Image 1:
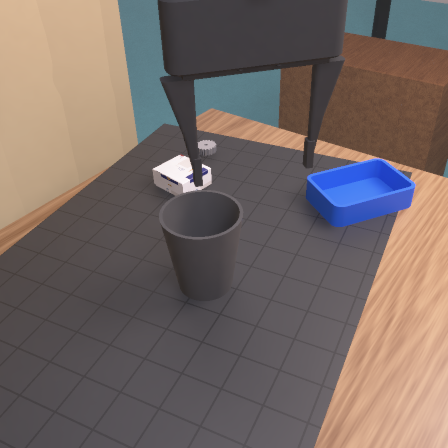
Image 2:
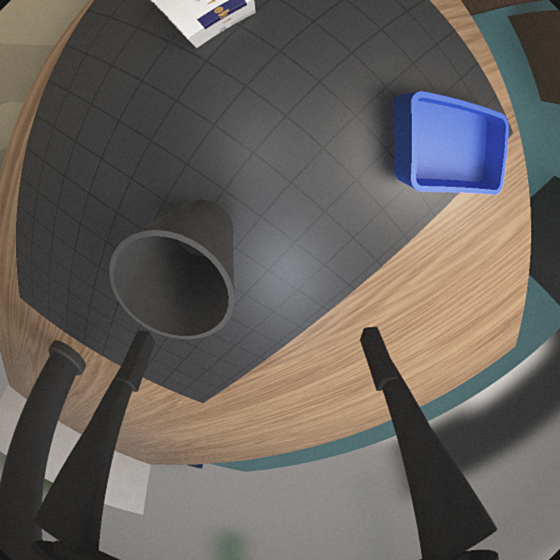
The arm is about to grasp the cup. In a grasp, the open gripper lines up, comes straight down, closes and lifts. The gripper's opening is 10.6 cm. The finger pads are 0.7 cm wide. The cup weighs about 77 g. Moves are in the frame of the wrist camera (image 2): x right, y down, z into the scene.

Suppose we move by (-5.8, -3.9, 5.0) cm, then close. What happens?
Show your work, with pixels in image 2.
Open fingertips: (122, 268) and (254, 262)
Their height above the table: 6.6 cm
Way in: clear.
The fingers overlap it by 3.0 cm from their tips.
Width at the pads: 8.4 cm
Once gripped, the pads press on it about 10° from head-on.
Weight: about 77 g
Center of mass: (188, 253), 0.2 cm horizontally from the middle of where it's gripped
The pads can hold that.
Answer: It's held firmly, and lifts cleanly.

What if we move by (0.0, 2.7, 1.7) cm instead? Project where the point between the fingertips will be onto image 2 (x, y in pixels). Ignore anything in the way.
(257, 377)

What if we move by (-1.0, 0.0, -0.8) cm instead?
(228, 342)

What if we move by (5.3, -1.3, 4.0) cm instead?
(342, 303)

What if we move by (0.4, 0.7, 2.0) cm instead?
(264, 343)
